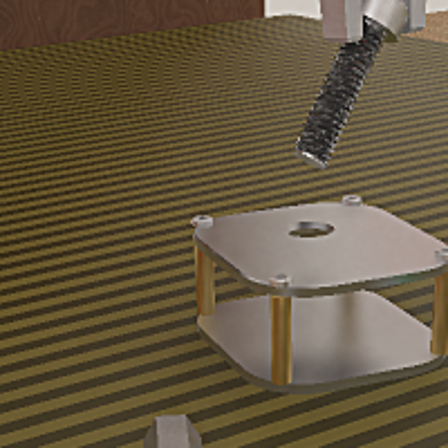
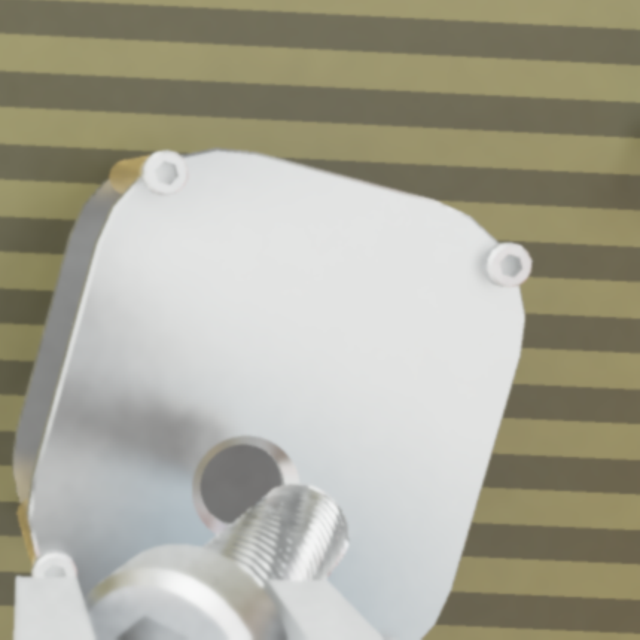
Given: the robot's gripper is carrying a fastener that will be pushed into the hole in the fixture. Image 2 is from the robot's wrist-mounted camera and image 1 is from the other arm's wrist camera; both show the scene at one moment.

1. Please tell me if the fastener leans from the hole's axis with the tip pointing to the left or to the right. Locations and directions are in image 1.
Left
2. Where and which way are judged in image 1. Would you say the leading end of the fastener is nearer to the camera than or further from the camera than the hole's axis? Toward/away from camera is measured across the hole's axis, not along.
Nearer
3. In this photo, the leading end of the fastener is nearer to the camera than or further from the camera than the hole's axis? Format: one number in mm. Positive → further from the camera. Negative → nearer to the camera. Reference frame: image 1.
-1
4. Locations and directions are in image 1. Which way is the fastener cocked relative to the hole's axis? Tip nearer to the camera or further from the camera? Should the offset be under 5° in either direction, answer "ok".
Nearer
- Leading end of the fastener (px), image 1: (308, 160)
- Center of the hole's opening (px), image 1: (308, 229)
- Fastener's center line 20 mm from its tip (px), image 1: (343, 83)
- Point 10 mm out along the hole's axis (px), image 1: (308, 189)
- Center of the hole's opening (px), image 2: (245, 489)
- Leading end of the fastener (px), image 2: (302, 526)
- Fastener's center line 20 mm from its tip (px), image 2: (246, 584)
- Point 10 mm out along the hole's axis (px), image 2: (272, 513)
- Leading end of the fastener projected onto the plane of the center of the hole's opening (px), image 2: (252, 482)
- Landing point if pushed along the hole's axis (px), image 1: (308, 230)
